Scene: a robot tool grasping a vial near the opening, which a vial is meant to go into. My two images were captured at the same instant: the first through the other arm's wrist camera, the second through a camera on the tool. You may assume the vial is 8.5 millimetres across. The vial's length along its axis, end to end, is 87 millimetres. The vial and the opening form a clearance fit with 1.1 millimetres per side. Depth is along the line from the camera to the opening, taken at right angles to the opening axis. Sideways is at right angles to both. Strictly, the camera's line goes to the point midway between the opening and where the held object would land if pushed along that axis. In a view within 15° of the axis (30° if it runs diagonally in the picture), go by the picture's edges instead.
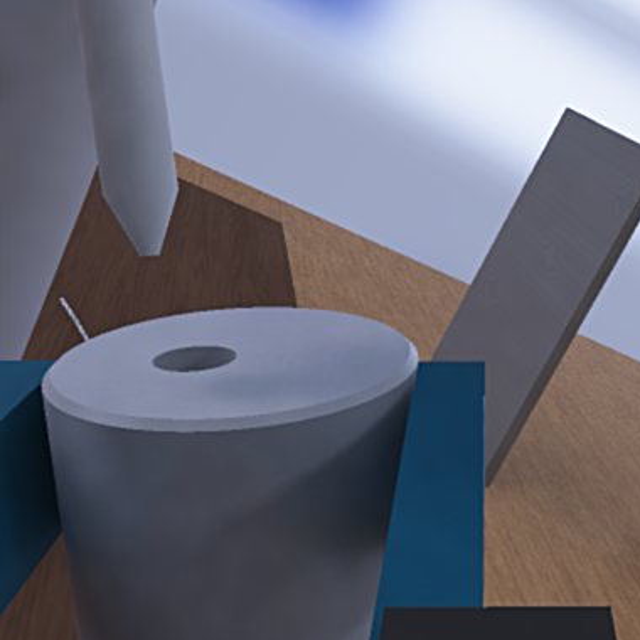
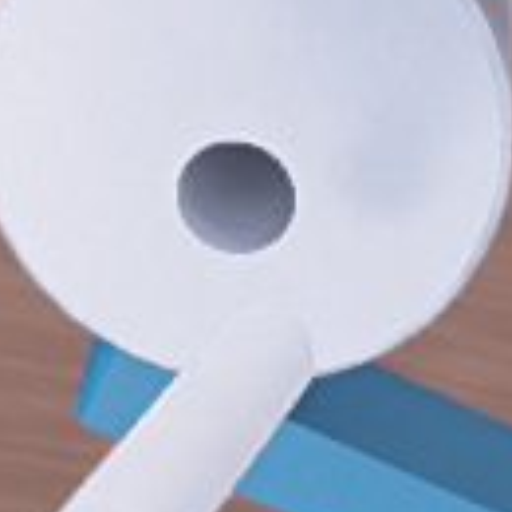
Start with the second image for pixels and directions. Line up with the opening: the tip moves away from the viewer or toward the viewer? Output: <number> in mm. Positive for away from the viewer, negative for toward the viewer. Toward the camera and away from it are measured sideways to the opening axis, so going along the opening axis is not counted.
-3.1

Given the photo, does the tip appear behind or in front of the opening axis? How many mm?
3.1 mm behind

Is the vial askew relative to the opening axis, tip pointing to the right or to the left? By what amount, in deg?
11° right

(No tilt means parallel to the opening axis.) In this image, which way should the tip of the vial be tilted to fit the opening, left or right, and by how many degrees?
Left, 11 degrees

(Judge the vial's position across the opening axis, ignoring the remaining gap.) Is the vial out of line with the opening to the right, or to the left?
right

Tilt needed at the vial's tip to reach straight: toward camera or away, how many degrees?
Away, 4°

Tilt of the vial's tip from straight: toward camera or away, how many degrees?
Toward, 4°

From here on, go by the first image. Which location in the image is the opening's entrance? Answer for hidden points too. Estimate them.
(195, 358)

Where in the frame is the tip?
(149, 255)

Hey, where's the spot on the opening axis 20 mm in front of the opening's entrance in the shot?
(181, 210)

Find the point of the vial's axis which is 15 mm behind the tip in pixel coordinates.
(132, 130)

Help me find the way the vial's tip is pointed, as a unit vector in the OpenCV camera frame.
[0.09, 0.99, 0.12]

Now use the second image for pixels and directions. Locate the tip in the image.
(292, 320)

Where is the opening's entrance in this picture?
(236, 197)

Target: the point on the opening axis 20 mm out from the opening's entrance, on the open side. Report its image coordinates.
(207, 279)

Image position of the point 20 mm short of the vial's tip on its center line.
(214, 418)

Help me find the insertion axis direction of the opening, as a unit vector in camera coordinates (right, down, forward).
[-0.02, -0.44, 0.90]

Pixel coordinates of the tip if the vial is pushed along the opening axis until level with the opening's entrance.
(308, 254)

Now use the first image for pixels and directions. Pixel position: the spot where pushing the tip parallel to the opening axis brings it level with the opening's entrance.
(162, 379)

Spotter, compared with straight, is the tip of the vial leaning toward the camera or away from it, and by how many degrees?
Toward the camera, 12°
